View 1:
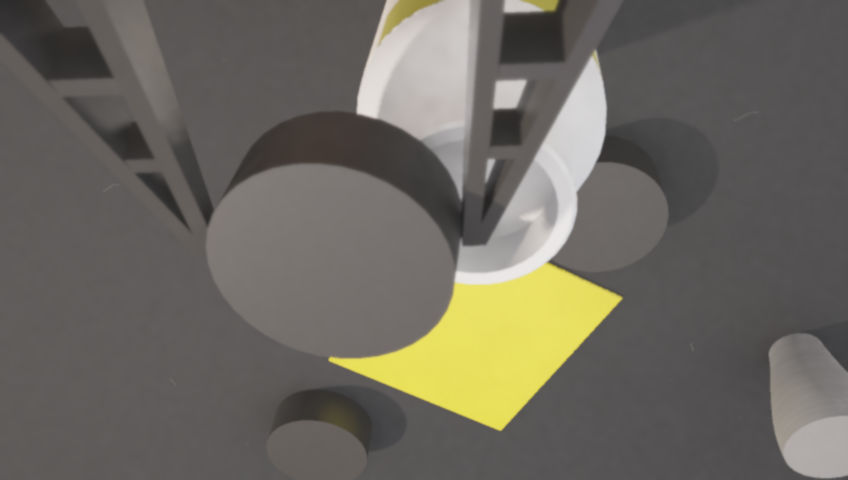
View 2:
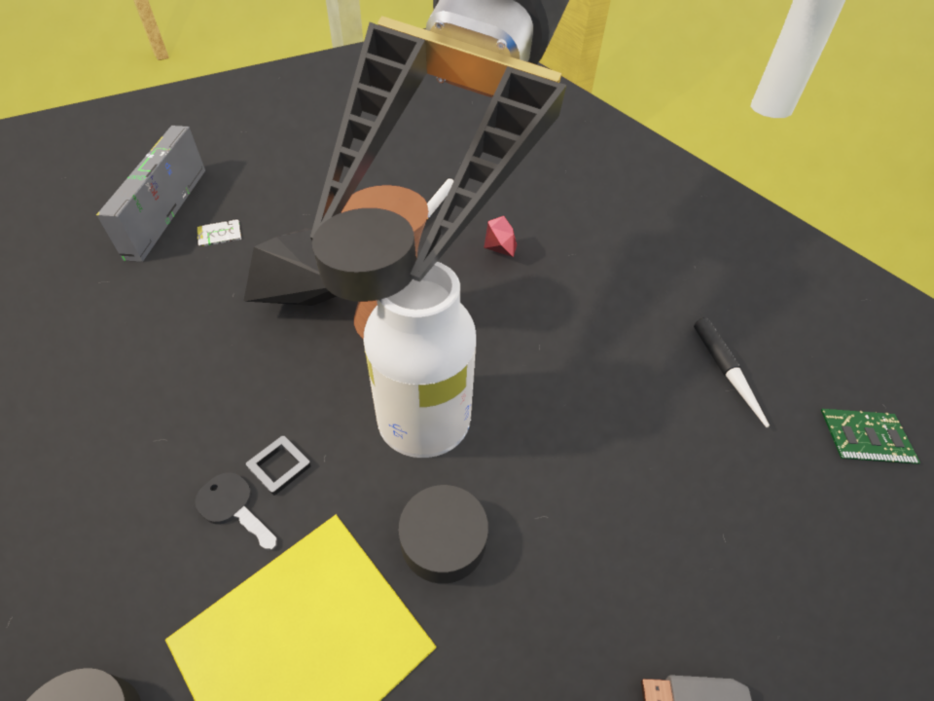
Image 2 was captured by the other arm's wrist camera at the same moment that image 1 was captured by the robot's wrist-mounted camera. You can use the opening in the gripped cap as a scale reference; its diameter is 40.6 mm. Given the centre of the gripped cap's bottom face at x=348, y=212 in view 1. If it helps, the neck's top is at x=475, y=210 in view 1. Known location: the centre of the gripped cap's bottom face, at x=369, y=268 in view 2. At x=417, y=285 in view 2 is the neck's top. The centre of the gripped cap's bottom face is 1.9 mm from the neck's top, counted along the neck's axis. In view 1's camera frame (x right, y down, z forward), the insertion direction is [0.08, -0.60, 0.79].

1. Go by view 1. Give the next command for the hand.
Shift the gripped cap 24.5 mm right and 3.9 mm closer to the camera. Then slide it straight on.
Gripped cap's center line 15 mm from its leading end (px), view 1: x=333, y=260
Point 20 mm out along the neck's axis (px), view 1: x=472, y=275
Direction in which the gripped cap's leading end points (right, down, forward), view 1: [0.11, -0.61, 0.78]
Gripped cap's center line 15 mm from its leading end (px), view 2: x=364, y=243
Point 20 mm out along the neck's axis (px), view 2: x=416, y=251
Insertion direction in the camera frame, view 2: [-0.03, 0.64, 0.76]
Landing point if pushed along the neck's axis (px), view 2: x=369, y=271
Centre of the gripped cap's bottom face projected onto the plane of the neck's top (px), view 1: x=350, y=206
